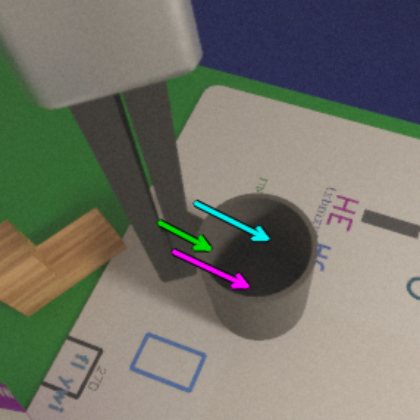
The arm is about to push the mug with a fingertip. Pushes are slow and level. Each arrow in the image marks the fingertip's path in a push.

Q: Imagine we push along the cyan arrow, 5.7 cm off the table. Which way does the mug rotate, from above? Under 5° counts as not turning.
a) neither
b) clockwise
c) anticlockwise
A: b
